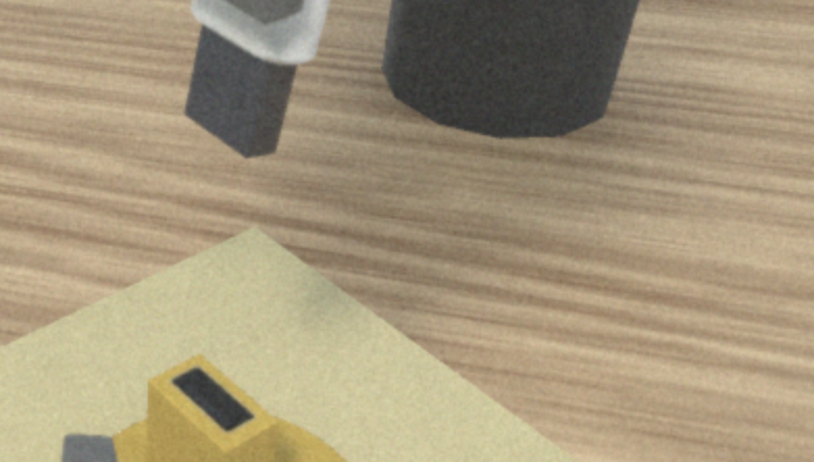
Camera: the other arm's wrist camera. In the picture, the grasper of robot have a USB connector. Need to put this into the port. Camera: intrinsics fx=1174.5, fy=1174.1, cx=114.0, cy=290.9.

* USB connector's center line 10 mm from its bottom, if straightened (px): [233, 57]
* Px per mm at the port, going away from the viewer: 5.1
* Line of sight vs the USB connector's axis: 67°
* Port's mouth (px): [212, 398]

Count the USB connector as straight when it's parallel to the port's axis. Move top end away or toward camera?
toward

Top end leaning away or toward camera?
away

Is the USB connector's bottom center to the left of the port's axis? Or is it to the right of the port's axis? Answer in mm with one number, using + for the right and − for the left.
0

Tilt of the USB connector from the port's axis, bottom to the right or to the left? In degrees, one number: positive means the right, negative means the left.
-8

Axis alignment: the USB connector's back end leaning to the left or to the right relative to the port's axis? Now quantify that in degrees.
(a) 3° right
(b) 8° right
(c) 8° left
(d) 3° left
b
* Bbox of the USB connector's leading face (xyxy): [182, 110, 276, 160]
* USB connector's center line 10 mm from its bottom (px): [246, 52]
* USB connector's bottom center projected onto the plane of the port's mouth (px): [212, 398]
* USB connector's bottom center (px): [228, 134]
